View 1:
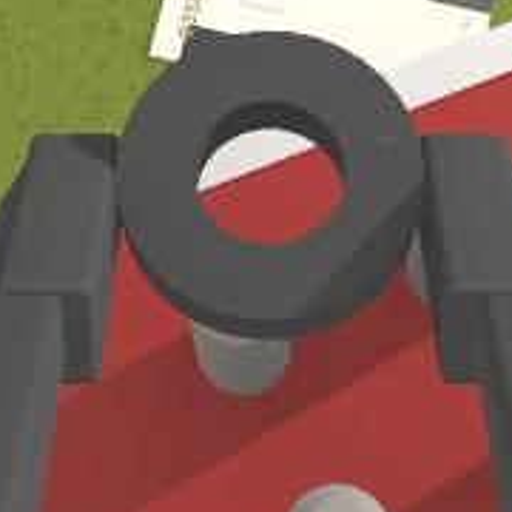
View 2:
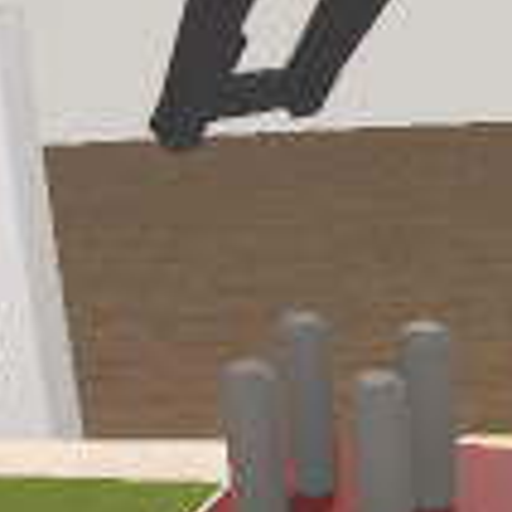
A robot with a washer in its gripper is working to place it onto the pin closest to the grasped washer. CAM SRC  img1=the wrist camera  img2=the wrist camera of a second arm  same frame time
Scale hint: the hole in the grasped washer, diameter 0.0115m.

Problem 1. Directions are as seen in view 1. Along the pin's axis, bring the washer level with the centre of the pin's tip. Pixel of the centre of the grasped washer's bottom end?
(272, 311)
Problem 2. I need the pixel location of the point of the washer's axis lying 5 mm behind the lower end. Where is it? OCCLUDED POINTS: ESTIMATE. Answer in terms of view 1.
(269, 175)
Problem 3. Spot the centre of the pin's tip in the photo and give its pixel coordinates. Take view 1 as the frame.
(237, 287)
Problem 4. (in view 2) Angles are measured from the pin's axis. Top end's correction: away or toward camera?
toward
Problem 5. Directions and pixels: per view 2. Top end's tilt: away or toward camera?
away
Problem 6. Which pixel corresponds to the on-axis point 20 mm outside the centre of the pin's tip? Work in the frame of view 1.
(232, 245)
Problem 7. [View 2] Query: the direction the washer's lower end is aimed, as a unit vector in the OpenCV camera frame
[0.16, 0.96, 0.24]
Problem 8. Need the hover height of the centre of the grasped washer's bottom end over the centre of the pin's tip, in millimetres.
49.4 mm
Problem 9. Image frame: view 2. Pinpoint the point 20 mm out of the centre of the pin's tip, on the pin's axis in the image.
(235, 266)
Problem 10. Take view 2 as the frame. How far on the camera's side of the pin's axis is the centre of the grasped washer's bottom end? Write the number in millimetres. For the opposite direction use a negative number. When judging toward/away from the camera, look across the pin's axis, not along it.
-0.4
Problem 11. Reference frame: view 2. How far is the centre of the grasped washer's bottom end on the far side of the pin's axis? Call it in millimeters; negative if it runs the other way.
0.4
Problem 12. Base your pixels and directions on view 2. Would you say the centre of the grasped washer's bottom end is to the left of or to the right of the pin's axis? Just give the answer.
Right
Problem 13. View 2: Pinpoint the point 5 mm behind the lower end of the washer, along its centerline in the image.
(238, 82)
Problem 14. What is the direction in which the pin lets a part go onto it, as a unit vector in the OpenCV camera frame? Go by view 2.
[0.09, 0.94, 0.33]
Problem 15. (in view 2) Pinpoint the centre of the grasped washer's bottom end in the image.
(243, 109)
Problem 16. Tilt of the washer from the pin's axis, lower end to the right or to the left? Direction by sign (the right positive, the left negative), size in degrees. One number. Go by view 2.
3.8
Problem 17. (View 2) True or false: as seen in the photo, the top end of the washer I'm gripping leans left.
True
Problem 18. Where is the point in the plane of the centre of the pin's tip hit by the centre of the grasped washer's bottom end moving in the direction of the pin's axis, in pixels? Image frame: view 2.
(267, 362)
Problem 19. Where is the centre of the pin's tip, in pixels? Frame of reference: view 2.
(245, 365)
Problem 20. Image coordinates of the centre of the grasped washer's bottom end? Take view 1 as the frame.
(269, 197)
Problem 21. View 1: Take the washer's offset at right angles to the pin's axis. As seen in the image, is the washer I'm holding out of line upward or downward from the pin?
downward
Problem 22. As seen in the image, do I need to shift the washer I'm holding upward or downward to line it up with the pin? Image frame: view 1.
upward
